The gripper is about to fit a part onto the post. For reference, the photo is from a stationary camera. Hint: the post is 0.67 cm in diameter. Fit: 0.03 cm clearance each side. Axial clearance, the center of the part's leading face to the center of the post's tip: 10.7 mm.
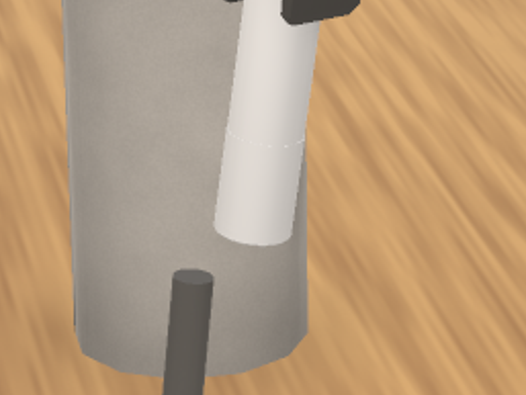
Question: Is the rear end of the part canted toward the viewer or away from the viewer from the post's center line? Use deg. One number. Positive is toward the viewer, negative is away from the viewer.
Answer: 2
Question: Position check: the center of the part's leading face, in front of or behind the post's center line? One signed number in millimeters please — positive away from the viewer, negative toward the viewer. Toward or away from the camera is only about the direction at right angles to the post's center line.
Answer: -5.0
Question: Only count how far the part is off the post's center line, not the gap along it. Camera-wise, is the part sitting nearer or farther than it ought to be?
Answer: nearer
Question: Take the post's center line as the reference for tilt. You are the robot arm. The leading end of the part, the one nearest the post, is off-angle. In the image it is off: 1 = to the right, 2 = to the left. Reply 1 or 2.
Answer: 2
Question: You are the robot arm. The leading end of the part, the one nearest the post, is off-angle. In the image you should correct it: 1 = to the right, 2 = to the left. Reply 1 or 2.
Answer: 1
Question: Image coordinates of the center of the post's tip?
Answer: (193, 276)
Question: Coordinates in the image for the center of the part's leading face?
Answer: (252, 231)
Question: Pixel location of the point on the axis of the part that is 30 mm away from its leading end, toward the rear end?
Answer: (275, 57)
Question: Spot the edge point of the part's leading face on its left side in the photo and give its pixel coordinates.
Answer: (213, 226)
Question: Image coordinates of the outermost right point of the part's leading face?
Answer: (291, 235)
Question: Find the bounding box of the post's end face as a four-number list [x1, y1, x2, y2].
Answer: [172, 268, 214, 284]
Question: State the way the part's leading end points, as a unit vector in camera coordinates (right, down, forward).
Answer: [-0.16, 0.92, 0.36]
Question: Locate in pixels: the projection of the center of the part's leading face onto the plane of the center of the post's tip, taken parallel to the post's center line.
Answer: (246, 292)
